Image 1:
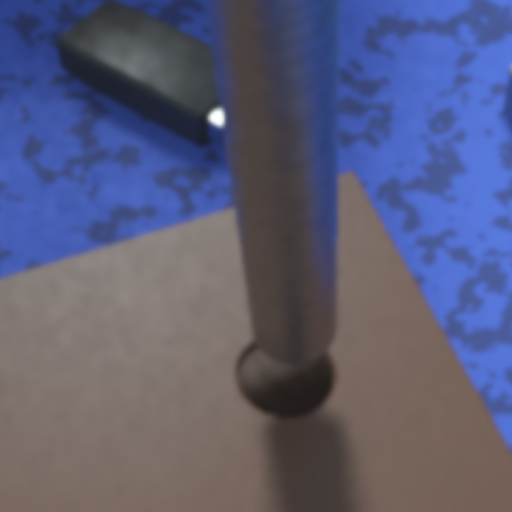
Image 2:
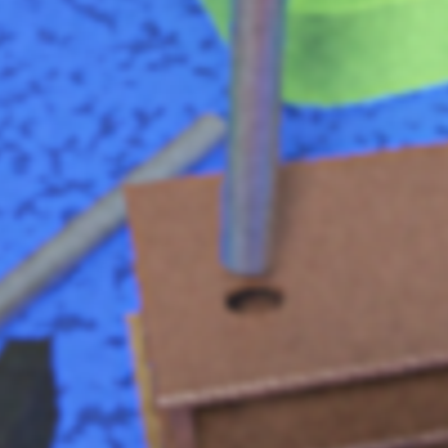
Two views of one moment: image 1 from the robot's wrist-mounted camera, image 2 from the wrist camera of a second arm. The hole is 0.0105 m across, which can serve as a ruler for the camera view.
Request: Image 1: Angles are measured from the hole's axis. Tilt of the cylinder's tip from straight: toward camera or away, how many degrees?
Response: Away, 9°
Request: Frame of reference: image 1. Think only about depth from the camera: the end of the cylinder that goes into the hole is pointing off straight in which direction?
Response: Away from the camera
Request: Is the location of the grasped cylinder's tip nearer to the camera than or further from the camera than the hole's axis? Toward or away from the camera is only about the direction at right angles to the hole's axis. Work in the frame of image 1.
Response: Further
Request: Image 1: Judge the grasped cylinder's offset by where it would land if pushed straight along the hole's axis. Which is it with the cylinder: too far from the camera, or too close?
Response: Too far from the camera, 1.1 mm.
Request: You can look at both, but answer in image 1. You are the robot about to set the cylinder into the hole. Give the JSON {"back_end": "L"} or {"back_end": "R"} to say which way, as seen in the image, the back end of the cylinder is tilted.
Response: {"back_end": "L"}
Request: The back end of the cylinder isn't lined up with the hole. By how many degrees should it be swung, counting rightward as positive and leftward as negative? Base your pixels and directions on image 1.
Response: +4°
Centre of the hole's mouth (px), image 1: (286, 374)
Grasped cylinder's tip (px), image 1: (294, 325)
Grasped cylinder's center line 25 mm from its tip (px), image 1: (286, 201)
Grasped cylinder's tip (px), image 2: (246, 259)
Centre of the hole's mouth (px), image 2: (253, 296)
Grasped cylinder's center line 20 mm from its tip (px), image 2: (251, 149)
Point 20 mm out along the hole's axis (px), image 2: (245, 196)
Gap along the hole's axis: 8.2 mm
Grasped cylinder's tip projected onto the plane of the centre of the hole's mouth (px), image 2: (249, 299)
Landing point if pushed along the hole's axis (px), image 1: (290, 366)
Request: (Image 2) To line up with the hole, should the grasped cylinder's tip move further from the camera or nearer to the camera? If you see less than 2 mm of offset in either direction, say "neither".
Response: neither
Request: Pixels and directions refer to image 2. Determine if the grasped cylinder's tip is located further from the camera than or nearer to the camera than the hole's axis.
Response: Nearer
